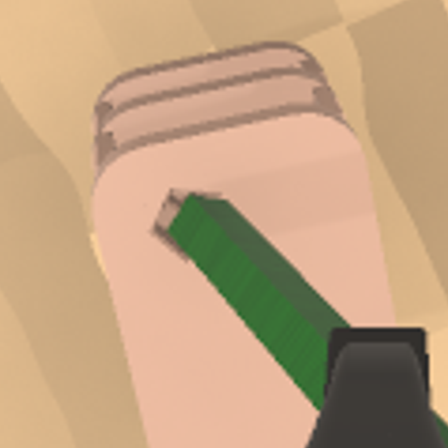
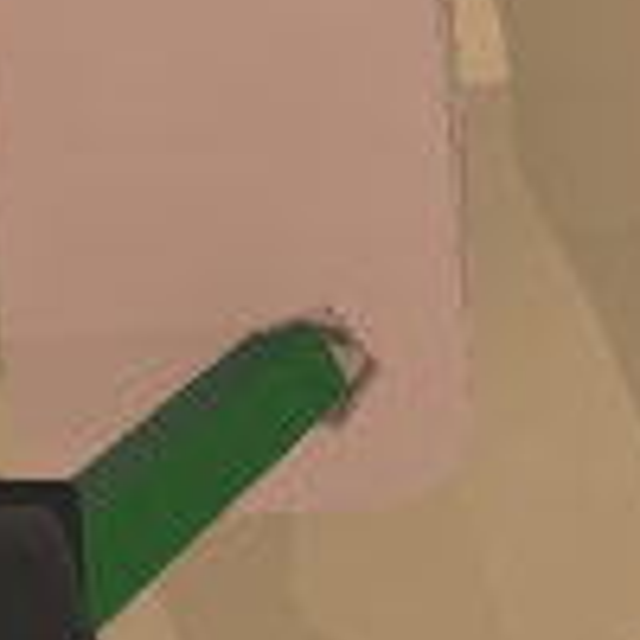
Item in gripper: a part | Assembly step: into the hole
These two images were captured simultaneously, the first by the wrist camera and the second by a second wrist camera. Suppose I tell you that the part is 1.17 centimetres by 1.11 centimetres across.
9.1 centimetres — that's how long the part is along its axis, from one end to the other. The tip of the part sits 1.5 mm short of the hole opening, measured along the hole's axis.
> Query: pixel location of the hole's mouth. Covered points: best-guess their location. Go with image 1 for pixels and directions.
(191, 223)
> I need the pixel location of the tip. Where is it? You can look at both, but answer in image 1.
(201, 224)
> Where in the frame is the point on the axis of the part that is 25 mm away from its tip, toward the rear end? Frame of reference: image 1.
(251, 280)
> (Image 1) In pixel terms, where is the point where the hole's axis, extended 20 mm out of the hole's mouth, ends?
(198, 268)
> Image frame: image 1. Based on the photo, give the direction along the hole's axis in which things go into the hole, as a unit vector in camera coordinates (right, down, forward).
[-0.17, -0.28, 0.94]
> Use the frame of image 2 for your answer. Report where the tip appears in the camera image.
(293, 376)
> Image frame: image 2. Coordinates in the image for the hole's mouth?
(309, 370)
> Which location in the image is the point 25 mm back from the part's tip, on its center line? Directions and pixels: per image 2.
(207, 453)
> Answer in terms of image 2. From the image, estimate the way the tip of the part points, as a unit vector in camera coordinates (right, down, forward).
[0.42, -0.19, 0.89]
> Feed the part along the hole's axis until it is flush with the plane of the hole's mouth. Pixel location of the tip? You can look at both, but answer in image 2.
(294, 371)
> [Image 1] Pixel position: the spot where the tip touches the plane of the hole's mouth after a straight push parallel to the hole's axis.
(200, 221)
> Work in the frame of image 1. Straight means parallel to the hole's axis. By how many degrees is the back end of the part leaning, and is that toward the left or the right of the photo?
14.5°, toward the right.
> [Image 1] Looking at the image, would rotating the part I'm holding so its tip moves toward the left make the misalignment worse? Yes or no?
Yes
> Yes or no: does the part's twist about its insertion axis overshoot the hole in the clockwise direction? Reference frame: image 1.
Yes
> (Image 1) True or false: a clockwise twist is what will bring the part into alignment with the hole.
False
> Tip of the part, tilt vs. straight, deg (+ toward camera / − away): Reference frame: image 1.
3.2°
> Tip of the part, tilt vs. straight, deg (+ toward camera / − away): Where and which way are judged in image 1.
3.2°
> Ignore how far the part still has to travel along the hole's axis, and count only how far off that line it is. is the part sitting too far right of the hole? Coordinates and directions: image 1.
yes
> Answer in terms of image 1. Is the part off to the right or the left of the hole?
It's off to the right.
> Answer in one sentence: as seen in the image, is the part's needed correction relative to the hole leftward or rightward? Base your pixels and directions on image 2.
Its needed correction is rightward.
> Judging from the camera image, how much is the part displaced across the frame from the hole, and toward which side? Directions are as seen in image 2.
1.4 mm toward the left
